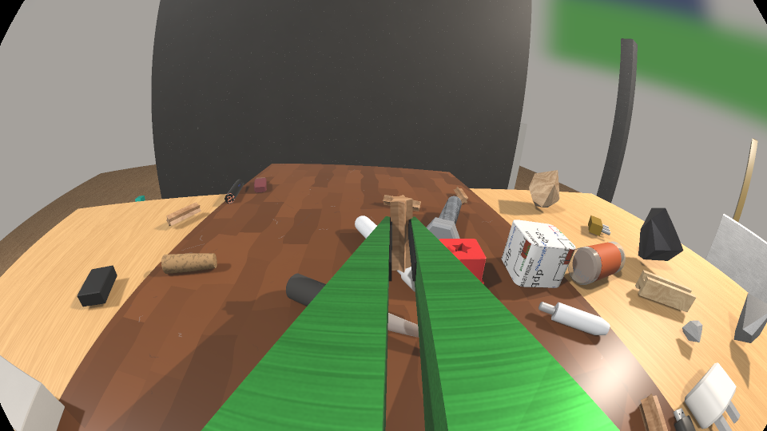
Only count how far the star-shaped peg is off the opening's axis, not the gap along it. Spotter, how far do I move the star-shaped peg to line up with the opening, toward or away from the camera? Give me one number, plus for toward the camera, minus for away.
-27.1 mm

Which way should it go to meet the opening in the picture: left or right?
Right

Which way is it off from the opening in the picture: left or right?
Left

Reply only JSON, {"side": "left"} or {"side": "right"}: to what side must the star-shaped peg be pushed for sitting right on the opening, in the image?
{"side": "right"}
